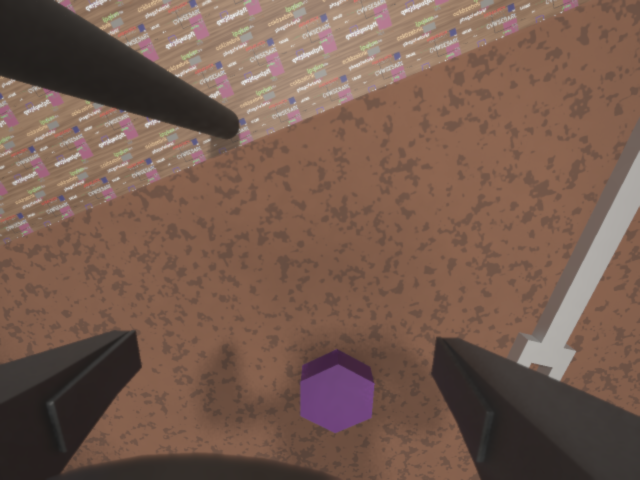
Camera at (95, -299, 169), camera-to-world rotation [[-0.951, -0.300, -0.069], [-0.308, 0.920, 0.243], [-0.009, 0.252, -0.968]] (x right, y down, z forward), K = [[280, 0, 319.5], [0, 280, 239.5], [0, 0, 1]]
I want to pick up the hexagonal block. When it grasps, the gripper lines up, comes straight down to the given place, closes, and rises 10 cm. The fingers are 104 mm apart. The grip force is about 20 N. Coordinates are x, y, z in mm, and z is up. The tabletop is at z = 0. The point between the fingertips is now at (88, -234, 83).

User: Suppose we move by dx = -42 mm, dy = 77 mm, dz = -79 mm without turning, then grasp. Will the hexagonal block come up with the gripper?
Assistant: Yes.

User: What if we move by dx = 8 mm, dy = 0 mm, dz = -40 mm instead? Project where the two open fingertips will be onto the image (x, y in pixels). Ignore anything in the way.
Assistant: (175, 292) and (387, 297)

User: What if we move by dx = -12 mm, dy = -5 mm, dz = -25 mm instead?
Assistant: (203, 312) and (441, 317)

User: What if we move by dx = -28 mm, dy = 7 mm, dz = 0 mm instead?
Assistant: (211, 385) and (494, 391)

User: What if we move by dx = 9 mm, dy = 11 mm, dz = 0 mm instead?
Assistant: (109, 366) and (396, 373)

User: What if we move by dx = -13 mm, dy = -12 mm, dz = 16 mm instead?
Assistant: (153, 363) and (511, 371)

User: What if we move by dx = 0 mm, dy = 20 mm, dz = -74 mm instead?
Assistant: (209, 301) and (375, 304)

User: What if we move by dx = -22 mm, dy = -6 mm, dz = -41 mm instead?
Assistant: (238, 299) and (448, 303)
